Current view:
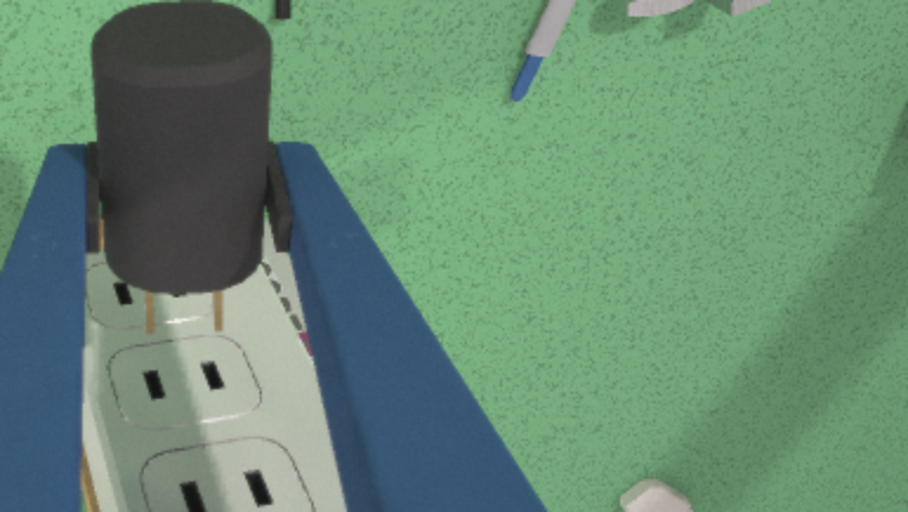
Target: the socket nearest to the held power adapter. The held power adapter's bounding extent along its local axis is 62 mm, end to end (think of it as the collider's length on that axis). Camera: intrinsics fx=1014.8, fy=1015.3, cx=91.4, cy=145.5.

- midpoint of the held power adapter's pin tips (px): (183, 322)
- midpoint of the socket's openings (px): (183, 379)
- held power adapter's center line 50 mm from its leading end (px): (181, 99)
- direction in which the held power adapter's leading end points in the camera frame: [0.06, 0.82, 0.57]
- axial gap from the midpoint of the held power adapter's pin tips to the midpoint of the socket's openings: 24.7 mm
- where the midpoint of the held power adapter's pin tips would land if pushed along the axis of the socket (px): (179, 411)
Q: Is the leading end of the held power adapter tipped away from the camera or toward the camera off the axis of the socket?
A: away
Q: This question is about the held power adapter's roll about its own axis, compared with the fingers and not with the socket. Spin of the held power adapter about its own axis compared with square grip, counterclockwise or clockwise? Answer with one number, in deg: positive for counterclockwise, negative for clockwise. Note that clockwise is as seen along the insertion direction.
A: 0.0
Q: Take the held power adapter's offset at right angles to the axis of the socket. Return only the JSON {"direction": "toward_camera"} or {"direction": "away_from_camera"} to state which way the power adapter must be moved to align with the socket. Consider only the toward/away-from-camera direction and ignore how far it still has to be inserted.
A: {"direction": "away_from_camera"}
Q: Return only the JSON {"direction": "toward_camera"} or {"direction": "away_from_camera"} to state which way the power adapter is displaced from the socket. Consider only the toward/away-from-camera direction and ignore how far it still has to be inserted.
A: {"direction": "toward_camera"}
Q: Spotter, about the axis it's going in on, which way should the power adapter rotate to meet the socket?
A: Counterclockwise
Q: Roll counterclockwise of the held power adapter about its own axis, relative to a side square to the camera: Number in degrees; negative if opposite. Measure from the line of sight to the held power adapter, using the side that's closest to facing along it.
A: 3.3
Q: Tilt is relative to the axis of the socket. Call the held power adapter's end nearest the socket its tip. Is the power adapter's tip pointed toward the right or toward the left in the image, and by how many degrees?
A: Toward the right, 2.3°
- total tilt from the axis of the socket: 2.8°
